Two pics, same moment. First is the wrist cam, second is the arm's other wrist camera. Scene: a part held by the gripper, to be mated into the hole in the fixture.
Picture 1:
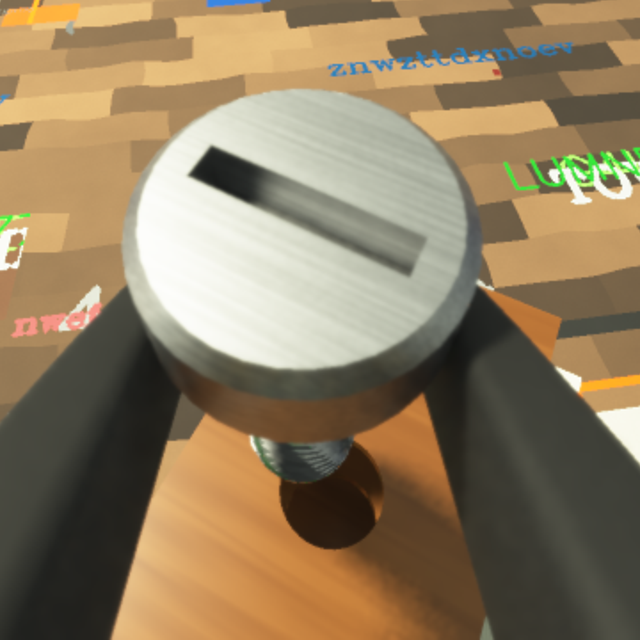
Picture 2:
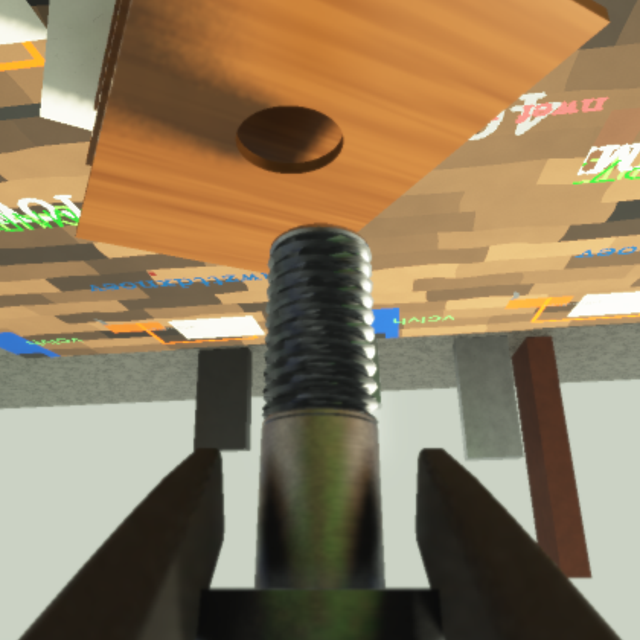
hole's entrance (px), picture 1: [331, 488]
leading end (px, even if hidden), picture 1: [302, 426]
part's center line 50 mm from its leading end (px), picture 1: [302, 306]
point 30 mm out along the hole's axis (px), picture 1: [332, 427]
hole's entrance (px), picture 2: [289, 142]
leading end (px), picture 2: [319, 250]
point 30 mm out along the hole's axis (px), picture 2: [290, 280]
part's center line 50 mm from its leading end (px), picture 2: [319, 525]
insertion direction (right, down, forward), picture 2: [-0.02, -0.94, 0.33]
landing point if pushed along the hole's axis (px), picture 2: [317, 152]
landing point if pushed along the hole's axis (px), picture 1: [304, 470]
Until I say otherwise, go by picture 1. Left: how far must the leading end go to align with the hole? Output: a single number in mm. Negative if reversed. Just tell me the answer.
-5.6
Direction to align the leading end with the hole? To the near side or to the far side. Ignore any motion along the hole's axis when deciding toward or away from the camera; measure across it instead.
near side
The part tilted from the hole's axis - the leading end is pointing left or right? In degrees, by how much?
left, 1°
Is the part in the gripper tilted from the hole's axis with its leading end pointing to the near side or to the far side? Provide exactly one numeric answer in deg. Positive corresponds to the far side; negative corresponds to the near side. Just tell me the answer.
6
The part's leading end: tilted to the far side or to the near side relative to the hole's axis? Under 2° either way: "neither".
far side
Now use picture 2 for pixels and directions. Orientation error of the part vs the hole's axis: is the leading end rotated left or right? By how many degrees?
right, 1°
